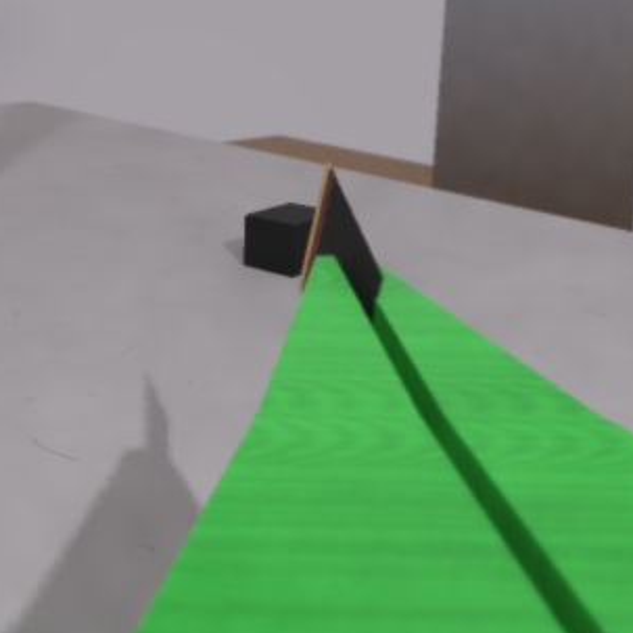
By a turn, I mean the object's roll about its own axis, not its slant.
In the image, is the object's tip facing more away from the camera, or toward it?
away
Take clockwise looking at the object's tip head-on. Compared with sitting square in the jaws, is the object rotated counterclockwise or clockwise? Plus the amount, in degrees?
9° counterclockwise
